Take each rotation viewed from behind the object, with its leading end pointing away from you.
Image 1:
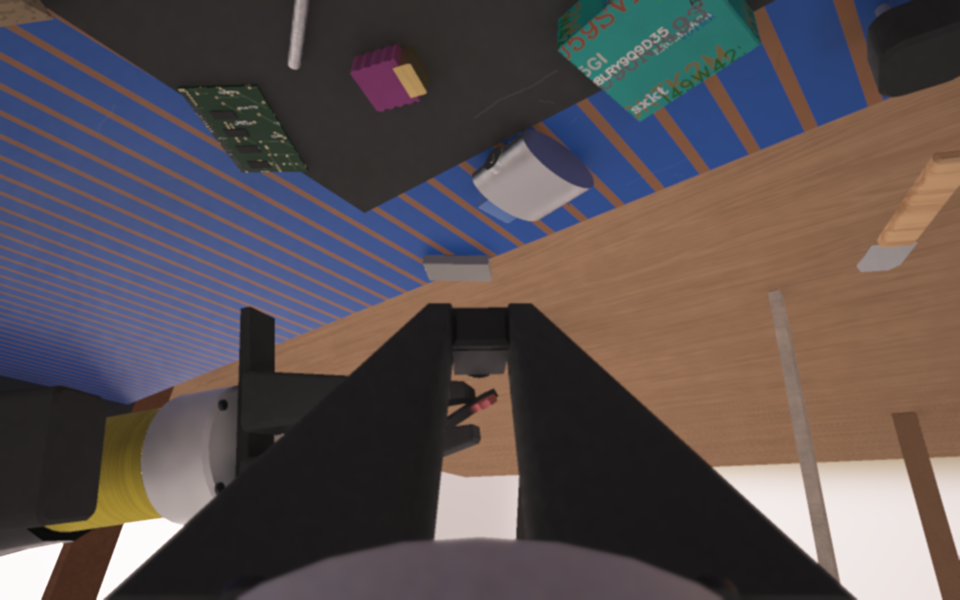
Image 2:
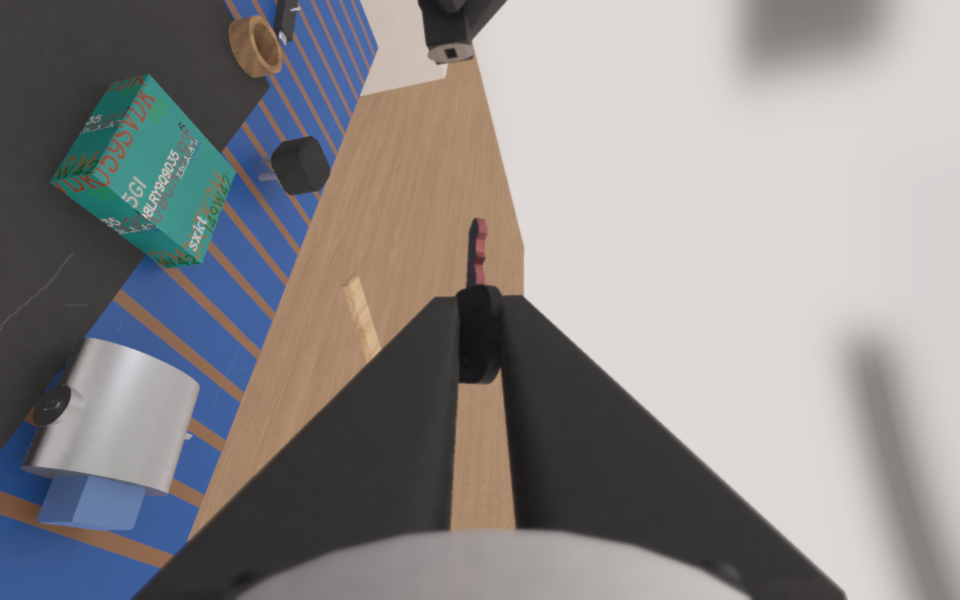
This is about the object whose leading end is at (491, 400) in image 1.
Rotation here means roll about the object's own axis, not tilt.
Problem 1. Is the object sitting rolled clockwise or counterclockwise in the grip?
clockwise
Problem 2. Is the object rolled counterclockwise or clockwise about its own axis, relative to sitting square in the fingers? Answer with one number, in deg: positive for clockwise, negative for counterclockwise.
28
